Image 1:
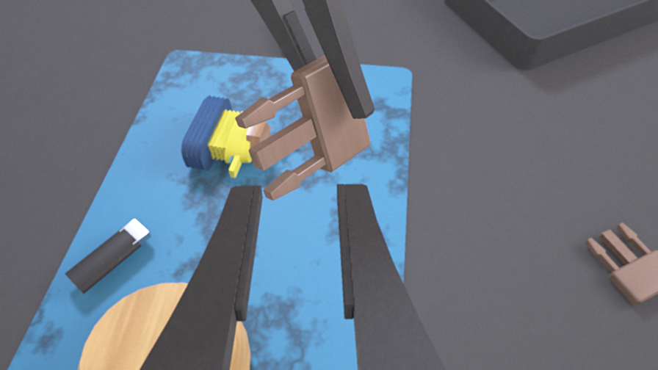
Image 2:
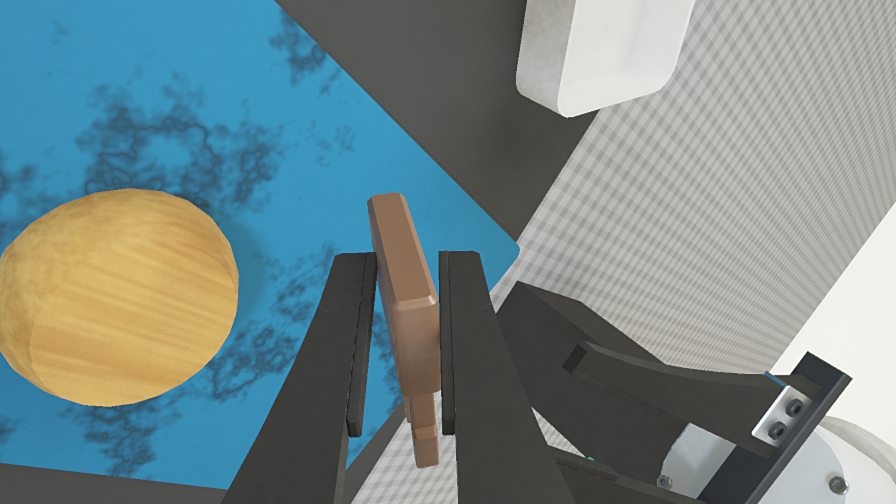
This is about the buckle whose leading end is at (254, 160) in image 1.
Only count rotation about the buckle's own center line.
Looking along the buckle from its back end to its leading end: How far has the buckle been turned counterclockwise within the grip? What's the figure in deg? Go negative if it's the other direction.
11
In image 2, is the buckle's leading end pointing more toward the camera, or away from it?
Away
